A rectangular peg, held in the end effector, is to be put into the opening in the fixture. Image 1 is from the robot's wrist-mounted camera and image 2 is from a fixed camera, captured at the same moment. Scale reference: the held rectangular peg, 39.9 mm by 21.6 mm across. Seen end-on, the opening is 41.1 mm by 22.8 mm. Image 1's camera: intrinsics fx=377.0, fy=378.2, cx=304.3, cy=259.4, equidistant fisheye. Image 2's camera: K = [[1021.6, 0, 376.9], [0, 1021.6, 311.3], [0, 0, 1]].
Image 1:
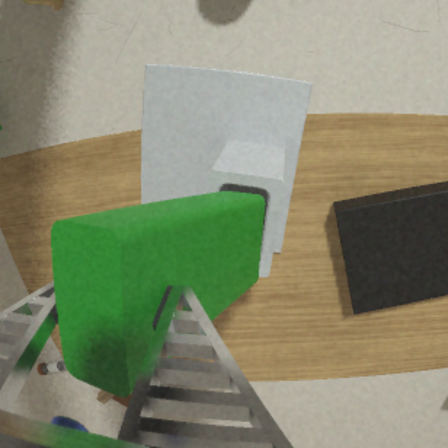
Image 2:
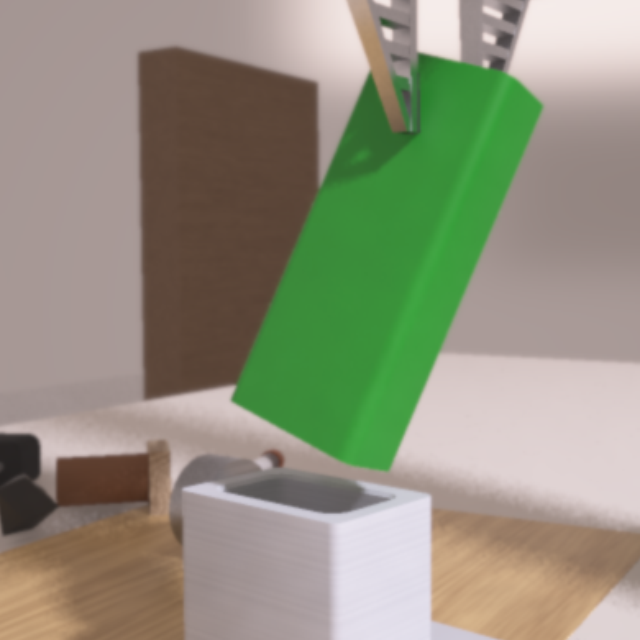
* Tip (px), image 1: (238, 237)
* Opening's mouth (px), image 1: (239, 227)
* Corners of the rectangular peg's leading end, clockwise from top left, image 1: (219, 190), (266, 195), (257, 285), (213, 277)
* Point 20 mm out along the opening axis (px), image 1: (234, 248)
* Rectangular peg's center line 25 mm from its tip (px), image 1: (214, 249)
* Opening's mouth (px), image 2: (304, 492)
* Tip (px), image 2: (308, 435)
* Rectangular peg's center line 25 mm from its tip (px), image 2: (349, 340)
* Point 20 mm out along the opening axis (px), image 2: (303, 410)
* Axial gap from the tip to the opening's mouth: 14.4 mm
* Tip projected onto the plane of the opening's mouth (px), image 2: (309, 494)
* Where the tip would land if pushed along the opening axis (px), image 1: (242, 223)
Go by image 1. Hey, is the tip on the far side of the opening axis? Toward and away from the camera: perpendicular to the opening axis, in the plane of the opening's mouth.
No
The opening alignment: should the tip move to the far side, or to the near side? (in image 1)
Far side
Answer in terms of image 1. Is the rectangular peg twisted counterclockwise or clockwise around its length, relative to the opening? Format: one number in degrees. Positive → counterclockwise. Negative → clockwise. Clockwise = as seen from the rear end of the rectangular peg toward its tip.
6
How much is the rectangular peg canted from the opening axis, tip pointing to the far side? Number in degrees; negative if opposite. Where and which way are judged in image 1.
15
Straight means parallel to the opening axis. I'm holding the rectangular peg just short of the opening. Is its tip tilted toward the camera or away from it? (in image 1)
Away from the camera.
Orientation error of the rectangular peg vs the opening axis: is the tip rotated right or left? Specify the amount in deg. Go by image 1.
19° right
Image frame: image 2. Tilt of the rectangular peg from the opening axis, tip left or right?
Left
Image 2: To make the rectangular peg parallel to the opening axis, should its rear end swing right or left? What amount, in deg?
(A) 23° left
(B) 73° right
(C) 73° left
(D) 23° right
A
